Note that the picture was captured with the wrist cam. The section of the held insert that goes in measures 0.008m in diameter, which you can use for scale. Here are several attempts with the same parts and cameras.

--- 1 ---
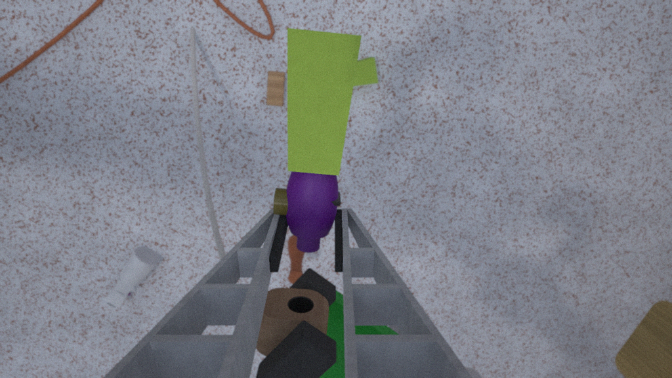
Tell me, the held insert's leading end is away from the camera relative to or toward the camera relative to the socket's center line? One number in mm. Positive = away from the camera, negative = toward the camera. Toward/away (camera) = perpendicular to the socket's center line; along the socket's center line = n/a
-2.1
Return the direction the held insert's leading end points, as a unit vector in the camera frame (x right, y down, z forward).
[-0.09, 0.96, 0.27]

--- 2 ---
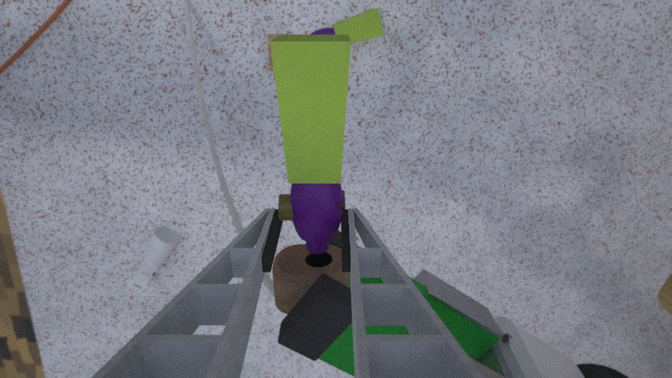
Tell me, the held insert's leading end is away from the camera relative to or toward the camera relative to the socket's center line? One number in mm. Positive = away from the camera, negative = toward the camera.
0.0
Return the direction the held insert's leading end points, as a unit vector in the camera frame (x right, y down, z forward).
[0.00, 0.90, 0.43]

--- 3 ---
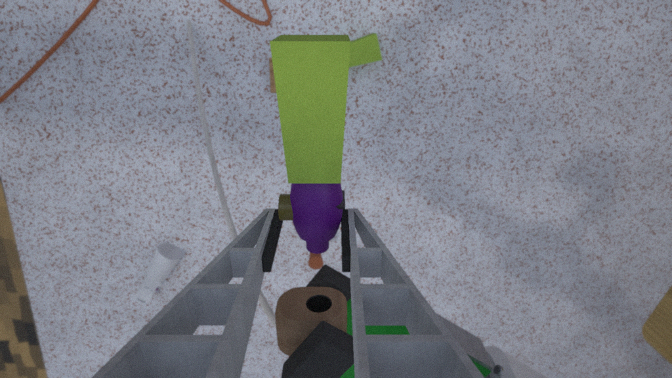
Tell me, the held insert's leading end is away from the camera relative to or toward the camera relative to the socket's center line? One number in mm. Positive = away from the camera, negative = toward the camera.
0.0
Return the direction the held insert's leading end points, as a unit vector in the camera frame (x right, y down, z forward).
[0.00, 0.90, 0.43]

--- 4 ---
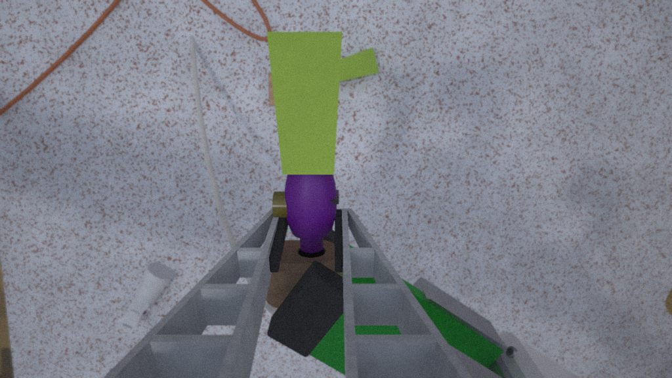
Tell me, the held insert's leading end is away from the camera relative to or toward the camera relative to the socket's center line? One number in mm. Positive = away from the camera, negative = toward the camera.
0.0
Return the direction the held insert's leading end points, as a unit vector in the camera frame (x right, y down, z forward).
[0.00, 0.96, 0.29]

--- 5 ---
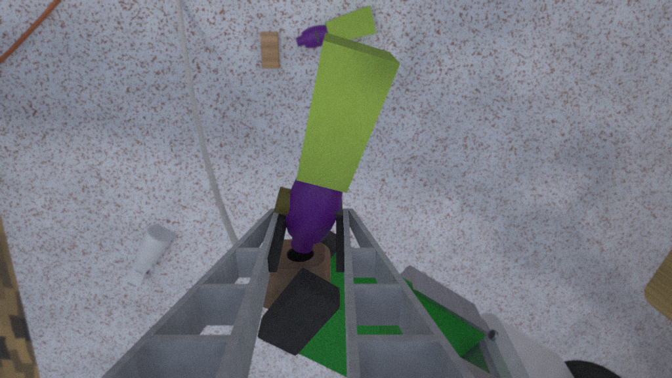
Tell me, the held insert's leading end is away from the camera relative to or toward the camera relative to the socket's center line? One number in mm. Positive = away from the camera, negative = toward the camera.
-0.2
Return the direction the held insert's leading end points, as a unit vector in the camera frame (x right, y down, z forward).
[-0.27, 0.86, 0.42]

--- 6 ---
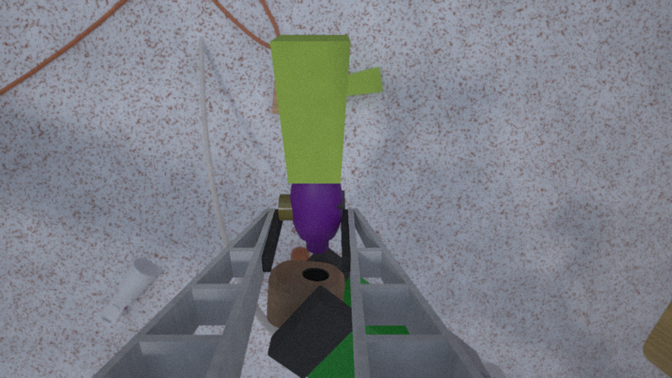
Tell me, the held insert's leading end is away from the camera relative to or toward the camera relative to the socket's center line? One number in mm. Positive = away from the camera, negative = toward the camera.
0.5
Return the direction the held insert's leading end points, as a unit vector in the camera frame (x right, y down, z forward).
[0.00, 0.90, 0.43]

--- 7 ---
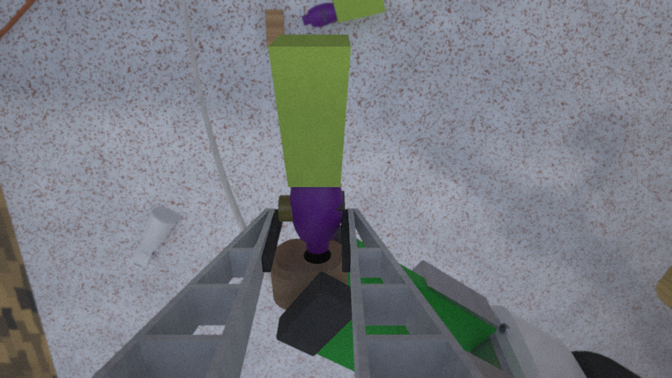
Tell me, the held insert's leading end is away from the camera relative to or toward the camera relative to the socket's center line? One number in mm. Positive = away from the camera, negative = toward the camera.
1.5
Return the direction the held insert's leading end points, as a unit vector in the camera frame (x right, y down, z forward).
[0.00, 0.88, 0.48]

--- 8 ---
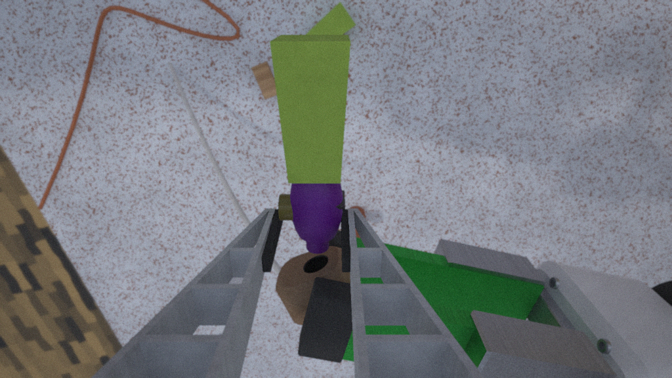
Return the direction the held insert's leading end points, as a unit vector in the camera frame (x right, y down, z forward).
[0.00, 0.90, 0.43]
